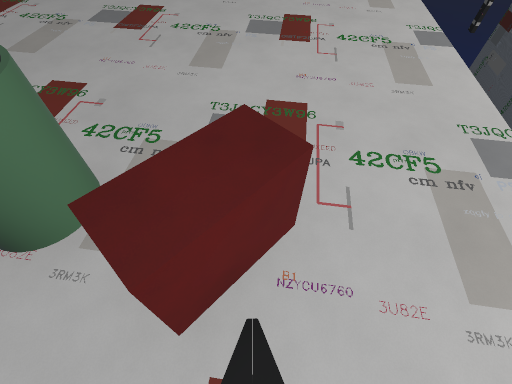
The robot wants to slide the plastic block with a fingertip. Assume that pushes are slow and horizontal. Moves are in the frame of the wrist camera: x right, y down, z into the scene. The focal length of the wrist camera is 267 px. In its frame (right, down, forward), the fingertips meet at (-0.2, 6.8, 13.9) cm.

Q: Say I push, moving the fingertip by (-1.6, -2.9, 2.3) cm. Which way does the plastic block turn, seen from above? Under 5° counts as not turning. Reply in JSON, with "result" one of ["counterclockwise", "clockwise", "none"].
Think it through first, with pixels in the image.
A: The push goes from (252, 322) to (226, 255).
In the image, it goes mostly up.
The center of mass is at (212, 217). Projected to the push's height, it's at (217, 241).
The push's line passes through the center of mass.
Pushing up, through the center of mass, slides it with almost no turn.
Answer: {"result": "none"}
